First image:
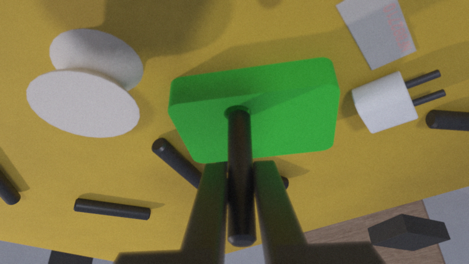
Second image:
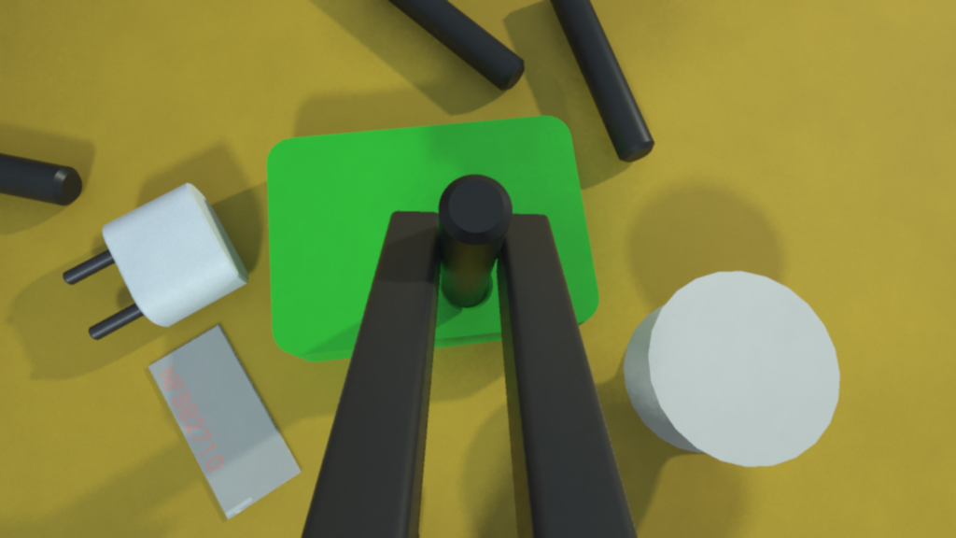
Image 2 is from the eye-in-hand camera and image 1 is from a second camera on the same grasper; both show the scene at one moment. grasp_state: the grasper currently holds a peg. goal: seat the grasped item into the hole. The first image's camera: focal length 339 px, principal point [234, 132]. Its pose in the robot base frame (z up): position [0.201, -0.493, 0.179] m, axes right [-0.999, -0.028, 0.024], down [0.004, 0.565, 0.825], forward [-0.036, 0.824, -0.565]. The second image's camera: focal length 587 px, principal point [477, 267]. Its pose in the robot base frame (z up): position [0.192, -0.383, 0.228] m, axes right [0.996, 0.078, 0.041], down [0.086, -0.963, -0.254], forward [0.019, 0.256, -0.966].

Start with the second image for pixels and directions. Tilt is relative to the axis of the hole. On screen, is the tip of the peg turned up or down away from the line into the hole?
up
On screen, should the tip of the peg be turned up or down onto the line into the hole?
down
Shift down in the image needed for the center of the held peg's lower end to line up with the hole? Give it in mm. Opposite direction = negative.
-1
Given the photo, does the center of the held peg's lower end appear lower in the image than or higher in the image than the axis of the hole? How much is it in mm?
1 mm lower
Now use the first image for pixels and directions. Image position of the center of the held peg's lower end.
[239, 115]
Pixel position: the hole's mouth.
[237, 113]
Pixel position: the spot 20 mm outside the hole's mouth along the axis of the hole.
[238, 144]
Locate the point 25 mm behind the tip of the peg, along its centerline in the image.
[240, 153]
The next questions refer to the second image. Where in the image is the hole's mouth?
[466, 284]
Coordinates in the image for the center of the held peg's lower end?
[463, 285]
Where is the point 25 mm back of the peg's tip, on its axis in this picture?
[466, 265]
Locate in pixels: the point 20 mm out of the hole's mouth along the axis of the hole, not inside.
[468, 266]
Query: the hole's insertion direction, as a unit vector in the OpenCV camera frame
[-0.04, 0.25, 0.97]
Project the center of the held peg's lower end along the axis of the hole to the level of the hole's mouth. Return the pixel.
[463, 286]
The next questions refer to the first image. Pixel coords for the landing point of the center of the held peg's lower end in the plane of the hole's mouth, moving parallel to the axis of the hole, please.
[239, 113]
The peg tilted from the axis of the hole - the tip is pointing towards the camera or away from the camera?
away
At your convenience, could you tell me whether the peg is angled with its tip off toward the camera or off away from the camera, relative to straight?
Away
